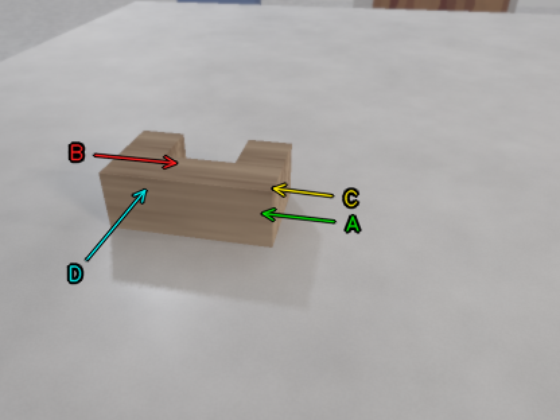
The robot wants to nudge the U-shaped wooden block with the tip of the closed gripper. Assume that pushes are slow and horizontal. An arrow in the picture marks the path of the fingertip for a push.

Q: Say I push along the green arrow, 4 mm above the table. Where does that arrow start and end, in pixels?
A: From (334, 221) to (263, 213)

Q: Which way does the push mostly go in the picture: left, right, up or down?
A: left

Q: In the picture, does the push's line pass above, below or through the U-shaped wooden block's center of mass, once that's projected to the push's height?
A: Through it

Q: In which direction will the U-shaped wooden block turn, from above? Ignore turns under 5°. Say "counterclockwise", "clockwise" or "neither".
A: neither
